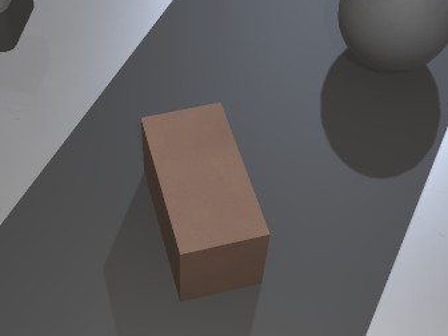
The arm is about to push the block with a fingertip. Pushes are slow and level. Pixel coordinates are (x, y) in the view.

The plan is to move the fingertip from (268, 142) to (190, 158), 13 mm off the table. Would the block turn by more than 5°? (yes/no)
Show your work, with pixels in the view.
In the view, it goes mostly left.
The center of mass is at (200, 199). Projected to the push's height, it's at (200, 211).
The push's line passes above the center of mass.
Pushing left, above the center of mass, turns it counterclockwise.
Answer: yes
